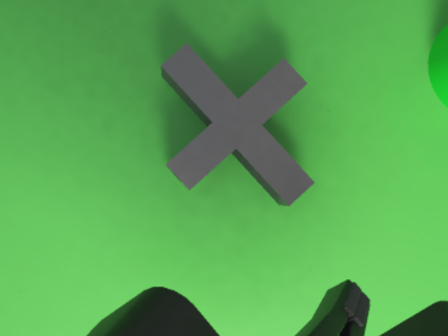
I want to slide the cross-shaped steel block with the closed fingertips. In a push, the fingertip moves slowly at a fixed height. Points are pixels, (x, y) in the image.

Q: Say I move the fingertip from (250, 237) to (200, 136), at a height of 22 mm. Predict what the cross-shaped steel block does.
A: It slides, and turns clockwise by about 30° (seen from above).
